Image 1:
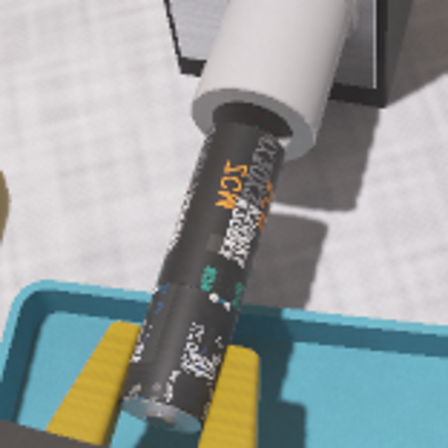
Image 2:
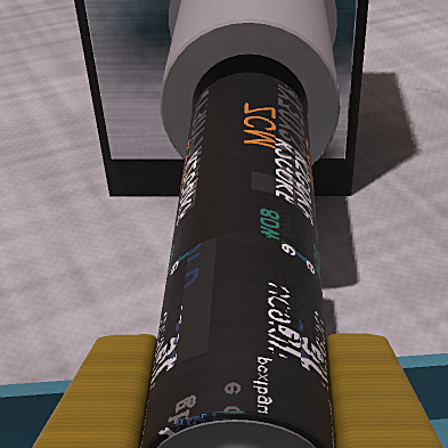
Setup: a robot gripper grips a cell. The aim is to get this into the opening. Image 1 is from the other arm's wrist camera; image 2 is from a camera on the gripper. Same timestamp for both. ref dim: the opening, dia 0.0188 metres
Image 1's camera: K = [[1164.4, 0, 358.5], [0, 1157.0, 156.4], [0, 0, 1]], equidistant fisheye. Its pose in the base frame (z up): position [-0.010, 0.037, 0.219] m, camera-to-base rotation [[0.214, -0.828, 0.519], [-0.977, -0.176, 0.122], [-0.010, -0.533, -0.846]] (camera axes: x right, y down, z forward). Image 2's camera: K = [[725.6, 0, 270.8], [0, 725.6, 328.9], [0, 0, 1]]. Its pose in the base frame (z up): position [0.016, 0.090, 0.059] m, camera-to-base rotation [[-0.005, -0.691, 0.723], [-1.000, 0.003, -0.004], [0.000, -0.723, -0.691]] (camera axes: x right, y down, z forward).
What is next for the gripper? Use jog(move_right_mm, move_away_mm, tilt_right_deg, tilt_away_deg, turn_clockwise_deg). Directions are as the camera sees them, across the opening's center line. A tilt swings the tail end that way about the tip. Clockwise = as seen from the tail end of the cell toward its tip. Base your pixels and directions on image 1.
jog(-0.1, -0.2, 0, 0, 0)
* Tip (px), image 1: (246, 145)
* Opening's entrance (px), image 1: (251, 126)
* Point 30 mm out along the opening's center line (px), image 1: (215, 241)
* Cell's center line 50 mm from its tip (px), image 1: (182, 348)
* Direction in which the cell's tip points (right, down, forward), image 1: [0.21, -0.83, 0.51]
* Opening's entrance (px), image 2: (250, 111)
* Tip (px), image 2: (249, 127)
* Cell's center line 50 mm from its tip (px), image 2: (241, 359)
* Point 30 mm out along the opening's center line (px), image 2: (246, 219)
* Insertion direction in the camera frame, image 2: [0.00, -0.69, 0.72]
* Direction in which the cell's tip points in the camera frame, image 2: [0.00, -0.69, 0.72]
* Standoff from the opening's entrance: 5 mm
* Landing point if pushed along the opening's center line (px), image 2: (250, 112)
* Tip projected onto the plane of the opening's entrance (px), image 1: (252, 126)
